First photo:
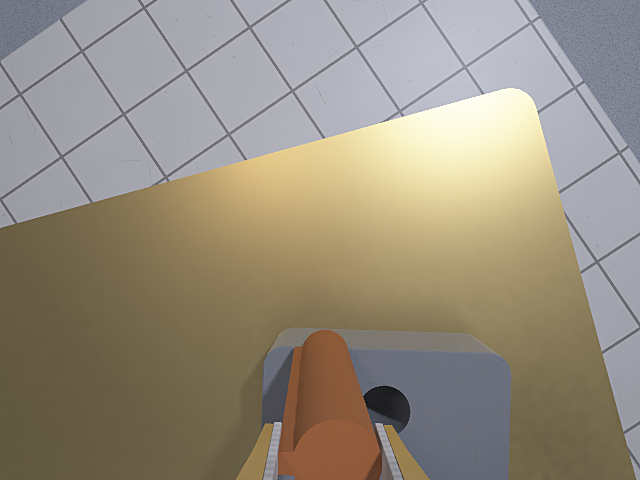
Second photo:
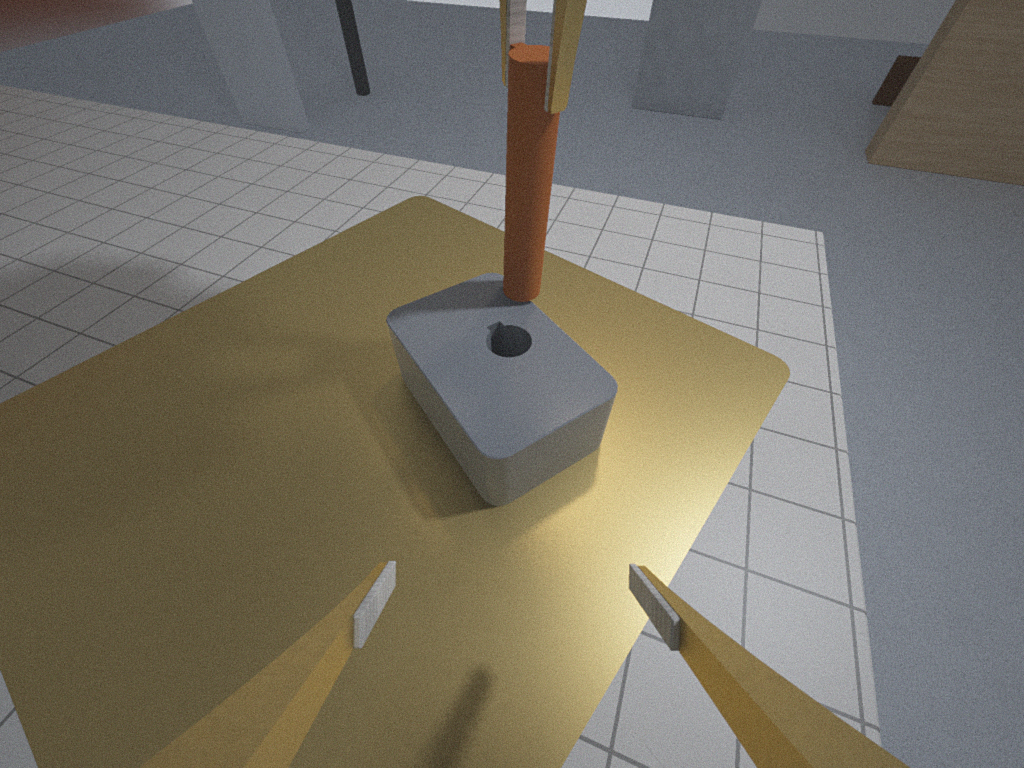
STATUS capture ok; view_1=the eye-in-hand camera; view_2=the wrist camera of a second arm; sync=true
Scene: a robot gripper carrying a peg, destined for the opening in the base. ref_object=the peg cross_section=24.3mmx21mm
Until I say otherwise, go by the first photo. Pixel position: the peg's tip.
(324, 352)
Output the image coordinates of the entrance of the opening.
(384, 411)
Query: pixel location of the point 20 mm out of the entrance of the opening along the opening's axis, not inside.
(388, 428)
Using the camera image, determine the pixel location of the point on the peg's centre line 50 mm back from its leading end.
(328, 387)
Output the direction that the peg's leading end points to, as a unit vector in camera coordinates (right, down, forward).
[-0.02, -0.01, 1.00]
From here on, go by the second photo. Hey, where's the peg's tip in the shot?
(521, 289)
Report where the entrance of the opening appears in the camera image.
(508, 340)
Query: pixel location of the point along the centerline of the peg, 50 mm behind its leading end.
(527, 204)
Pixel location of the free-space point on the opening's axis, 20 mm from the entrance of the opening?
(509, 310)
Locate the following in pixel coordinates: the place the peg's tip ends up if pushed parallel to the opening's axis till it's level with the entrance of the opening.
(521, 294)
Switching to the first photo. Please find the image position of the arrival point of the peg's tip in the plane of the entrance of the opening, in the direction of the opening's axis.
(325, 350)
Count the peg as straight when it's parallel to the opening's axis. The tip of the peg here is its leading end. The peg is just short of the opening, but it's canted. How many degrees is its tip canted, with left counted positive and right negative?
+3°
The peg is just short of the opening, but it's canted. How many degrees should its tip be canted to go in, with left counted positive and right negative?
-3°
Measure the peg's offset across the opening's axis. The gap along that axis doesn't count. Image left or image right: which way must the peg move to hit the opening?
Image right
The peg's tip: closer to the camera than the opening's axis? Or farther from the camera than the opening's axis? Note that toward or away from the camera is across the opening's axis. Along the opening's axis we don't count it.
closer
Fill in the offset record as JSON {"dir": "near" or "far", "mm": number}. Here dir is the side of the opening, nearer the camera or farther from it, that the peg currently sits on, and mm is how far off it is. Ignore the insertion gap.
{"dir": "near", "mm": 31}
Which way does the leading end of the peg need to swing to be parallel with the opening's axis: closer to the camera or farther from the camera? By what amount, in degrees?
farther, 1 degree
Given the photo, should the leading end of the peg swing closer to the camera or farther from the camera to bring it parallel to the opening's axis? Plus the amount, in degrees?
farther, 1 degree
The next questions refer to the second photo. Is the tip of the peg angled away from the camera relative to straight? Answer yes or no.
yes
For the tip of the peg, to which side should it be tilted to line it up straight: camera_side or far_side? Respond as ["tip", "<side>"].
["tip", "camera_side"]
